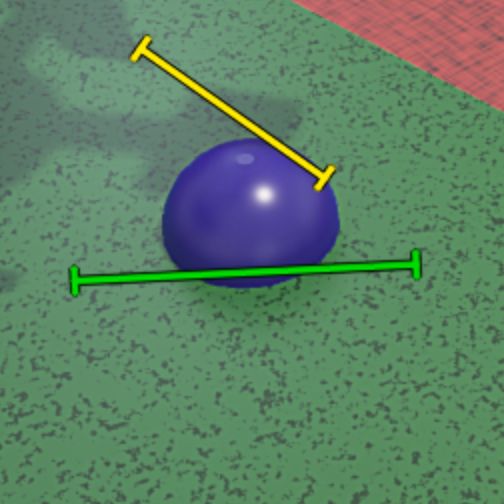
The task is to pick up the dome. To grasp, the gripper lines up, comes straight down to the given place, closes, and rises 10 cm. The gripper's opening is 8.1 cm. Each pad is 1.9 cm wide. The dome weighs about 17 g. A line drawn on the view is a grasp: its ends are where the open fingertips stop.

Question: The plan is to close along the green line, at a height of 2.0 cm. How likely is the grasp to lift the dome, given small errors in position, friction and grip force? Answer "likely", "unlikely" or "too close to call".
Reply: unlikely
